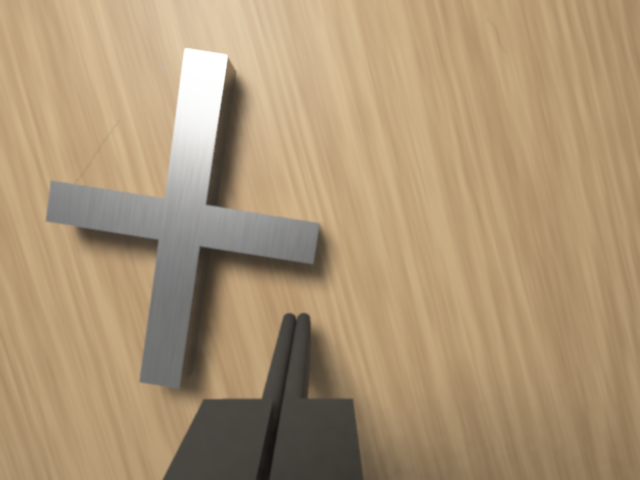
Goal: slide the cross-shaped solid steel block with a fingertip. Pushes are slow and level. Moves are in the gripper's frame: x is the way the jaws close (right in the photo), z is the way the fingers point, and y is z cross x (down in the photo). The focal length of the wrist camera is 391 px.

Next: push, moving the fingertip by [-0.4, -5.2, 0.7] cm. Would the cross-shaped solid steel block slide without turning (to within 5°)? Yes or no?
No

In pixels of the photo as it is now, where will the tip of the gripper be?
[284, 190]

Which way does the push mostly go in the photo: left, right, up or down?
up

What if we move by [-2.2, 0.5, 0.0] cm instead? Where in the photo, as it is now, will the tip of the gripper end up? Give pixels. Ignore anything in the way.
[239, 346]

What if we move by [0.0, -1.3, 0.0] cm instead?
[296, 300]

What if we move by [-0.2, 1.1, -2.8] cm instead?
[286, 406]
